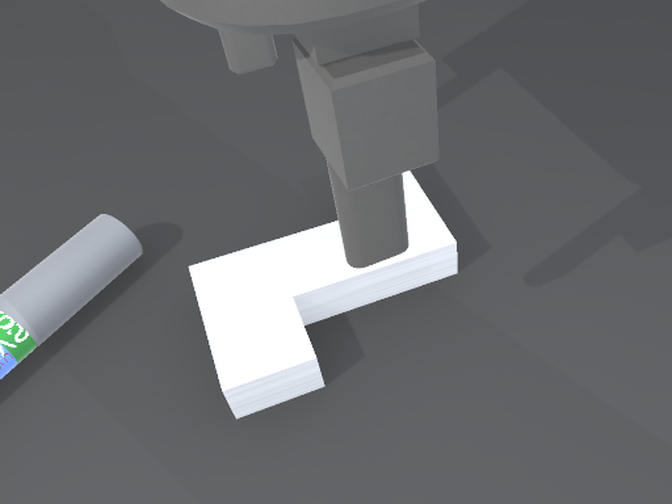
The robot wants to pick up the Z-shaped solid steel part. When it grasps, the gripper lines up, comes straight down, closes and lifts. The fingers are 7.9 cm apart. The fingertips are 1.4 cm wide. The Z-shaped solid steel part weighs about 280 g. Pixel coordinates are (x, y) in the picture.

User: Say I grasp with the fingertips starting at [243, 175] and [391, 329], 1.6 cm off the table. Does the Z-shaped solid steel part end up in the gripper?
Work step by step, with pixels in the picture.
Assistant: Way in: clear.
Between the pads: nothing. They close 0.3 cm short of it.
Answer: No
